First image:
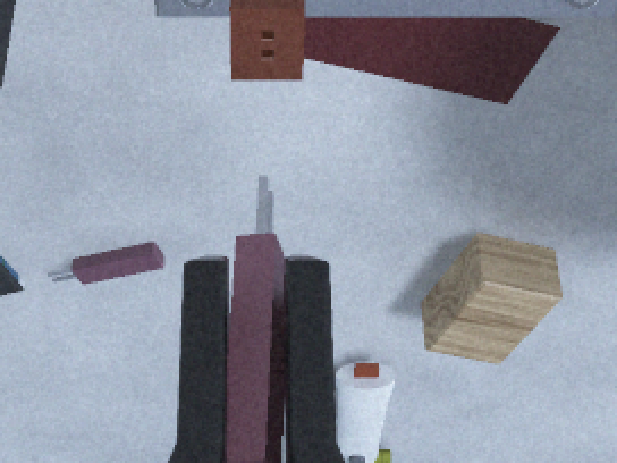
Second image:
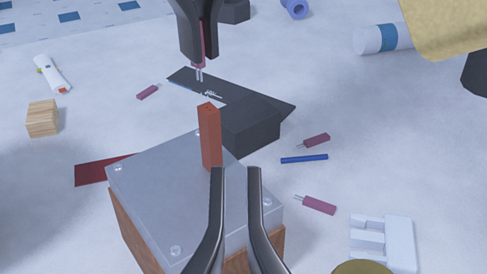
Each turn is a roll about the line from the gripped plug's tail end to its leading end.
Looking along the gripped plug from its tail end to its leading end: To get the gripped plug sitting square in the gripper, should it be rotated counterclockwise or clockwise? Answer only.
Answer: clockwise

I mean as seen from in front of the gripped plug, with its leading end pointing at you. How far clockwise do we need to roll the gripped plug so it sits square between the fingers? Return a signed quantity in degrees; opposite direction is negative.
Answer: -12
